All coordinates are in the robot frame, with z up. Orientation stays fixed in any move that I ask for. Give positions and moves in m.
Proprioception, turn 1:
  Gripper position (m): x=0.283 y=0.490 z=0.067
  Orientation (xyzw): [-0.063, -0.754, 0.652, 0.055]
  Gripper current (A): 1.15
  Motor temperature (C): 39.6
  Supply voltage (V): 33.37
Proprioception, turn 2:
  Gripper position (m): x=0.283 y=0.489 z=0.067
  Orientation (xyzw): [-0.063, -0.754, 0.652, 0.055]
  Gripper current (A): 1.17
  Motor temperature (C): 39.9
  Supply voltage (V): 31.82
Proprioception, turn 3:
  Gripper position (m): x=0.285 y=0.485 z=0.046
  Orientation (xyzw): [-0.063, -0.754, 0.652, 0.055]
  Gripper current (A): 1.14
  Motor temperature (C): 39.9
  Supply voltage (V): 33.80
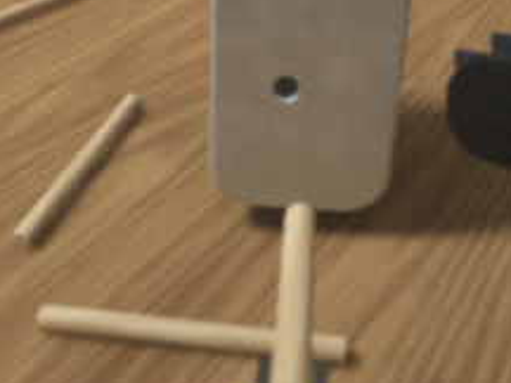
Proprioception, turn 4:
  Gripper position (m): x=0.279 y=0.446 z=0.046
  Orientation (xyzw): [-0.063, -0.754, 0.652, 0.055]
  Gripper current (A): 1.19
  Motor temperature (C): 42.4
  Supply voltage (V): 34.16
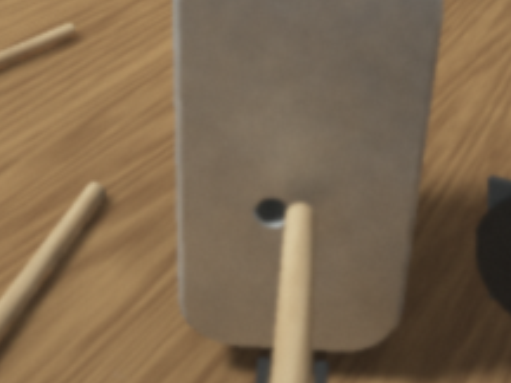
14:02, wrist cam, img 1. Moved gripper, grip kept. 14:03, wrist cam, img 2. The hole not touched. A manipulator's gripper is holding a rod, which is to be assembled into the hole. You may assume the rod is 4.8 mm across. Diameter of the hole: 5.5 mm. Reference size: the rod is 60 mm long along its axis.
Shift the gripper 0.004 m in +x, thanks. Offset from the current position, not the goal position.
x=0.004 y=0.000 z=0.000
